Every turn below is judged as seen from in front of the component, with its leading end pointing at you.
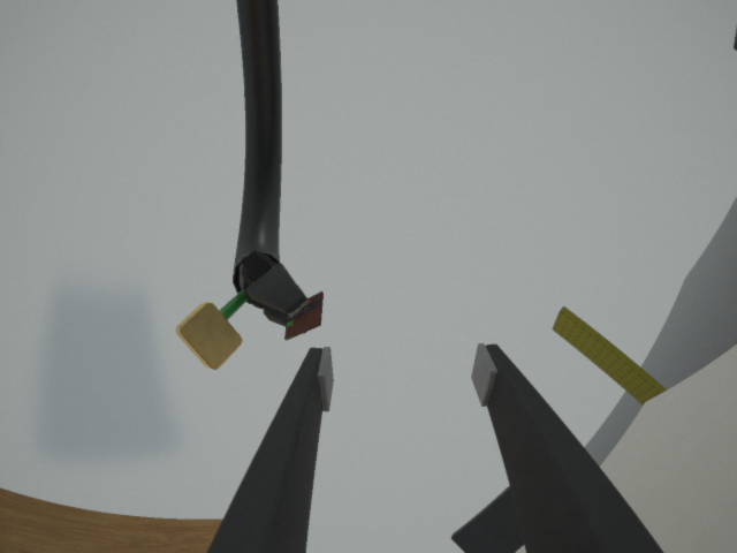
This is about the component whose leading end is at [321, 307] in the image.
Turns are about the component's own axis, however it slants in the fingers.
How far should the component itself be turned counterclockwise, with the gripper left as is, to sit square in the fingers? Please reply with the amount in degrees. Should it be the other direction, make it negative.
-24.0
